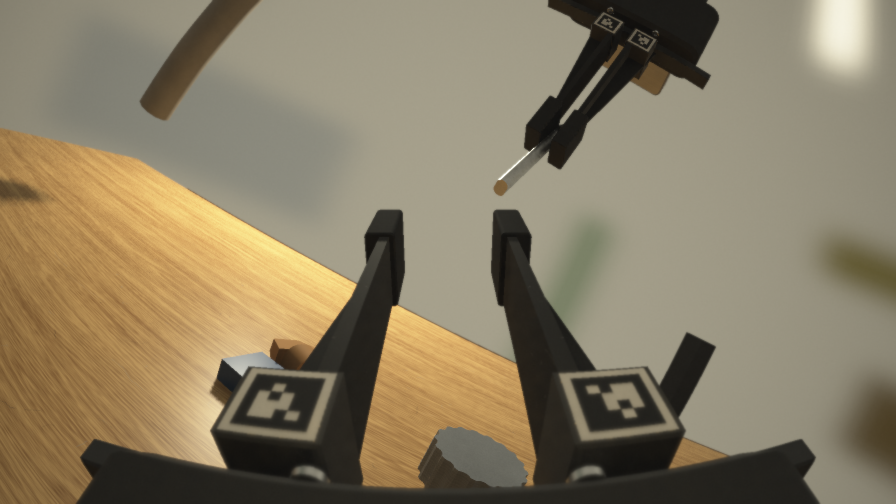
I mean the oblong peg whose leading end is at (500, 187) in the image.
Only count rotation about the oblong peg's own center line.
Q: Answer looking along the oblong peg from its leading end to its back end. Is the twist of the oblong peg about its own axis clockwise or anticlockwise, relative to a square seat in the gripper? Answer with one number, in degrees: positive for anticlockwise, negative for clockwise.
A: -9
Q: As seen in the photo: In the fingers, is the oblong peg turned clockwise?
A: Yes
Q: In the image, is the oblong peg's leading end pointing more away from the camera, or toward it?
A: Toward
